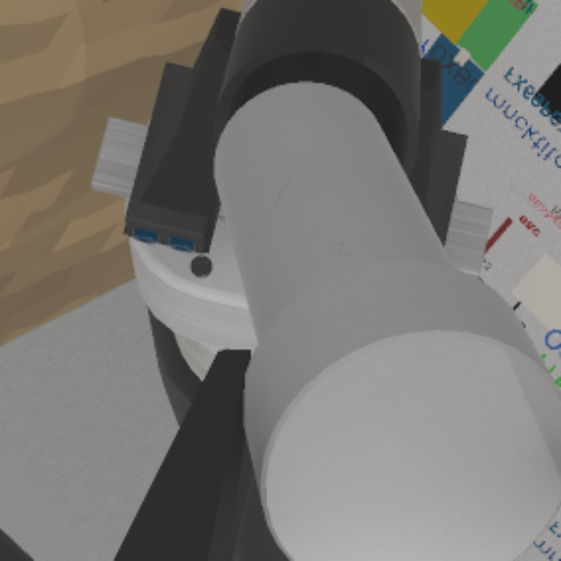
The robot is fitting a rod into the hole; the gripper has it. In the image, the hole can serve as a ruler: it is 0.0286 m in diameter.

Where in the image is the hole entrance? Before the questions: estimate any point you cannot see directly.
[316, 136]
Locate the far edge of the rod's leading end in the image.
[291, 226]
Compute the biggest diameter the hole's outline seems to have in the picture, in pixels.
185 px
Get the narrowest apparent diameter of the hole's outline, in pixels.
163 px
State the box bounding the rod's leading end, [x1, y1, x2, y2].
[226, 90, 371, 226]
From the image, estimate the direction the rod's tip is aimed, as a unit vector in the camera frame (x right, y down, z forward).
[-0.22, -0.45, 0.87]
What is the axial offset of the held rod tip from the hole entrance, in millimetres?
7.6 mm
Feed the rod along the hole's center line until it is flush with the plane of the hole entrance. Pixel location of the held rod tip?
[303, 136]
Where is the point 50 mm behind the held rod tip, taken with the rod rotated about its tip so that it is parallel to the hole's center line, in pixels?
[269, 348]
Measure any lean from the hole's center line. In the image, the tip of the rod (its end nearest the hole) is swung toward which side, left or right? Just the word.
left
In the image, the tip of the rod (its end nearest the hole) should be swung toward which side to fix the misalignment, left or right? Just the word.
right
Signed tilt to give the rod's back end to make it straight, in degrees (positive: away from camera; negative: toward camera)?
+7.1°
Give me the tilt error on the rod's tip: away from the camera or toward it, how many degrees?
Away from the camera, 7.1°
